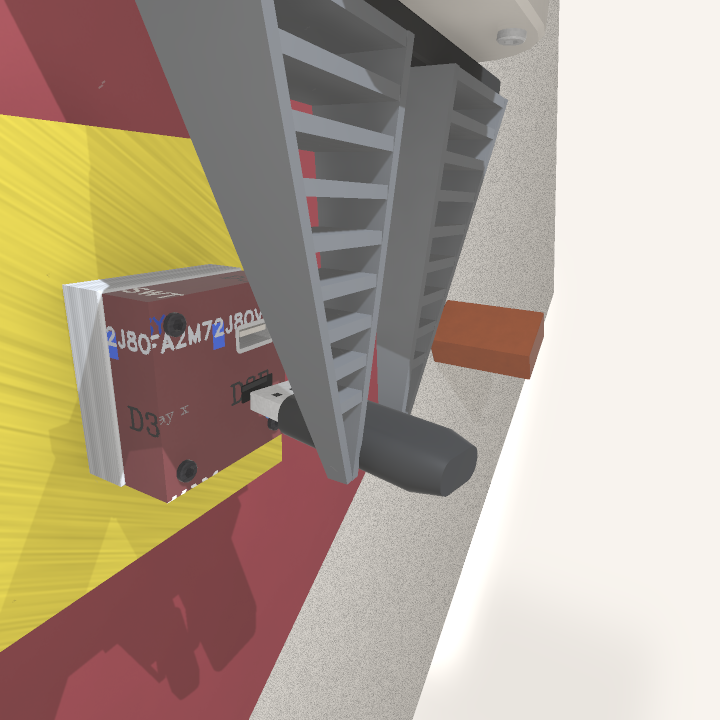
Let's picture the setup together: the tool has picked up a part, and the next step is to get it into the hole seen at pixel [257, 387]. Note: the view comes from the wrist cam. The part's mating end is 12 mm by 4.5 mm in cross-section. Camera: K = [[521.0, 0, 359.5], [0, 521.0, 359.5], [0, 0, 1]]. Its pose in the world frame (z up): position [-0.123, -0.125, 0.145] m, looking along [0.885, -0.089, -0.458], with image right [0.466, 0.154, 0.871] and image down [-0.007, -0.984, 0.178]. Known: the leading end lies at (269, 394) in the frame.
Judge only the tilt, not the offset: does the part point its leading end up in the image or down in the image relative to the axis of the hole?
Up
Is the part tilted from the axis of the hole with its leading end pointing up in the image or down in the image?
Up
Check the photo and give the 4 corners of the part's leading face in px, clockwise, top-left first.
(249, 391), (288, 379), (288, 396), (250, 410)
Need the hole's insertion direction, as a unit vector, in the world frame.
[0.00, 0.00, -1.00]
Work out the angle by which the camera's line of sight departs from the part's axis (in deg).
44 degrees
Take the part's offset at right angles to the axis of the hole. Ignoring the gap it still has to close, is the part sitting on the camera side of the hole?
Yes
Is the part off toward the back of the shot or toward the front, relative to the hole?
Toward the front
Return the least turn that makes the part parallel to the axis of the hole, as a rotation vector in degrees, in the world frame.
[-3, 11, 0]
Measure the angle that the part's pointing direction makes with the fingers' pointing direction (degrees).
90 degrees
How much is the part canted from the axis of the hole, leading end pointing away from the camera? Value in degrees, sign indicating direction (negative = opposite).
10
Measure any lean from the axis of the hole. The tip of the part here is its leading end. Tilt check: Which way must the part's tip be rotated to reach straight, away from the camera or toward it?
The tip must be rotated 10° toward the camera.
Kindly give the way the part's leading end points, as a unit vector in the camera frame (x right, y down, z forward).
[-0.76, -0.22, 0.61]
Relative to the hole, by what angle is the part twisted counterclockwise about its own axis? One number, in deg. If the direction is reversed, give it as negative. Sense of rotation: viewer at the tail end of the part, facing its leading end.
-1
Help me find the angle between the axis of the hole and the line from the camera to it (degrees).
53 degrees
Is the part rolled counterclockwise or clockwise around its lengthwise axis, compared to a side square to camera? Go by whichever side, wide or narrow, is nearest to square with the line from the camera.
Counterclockwise
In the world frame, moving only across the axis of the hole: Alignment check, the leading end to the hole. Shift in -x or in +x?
+x
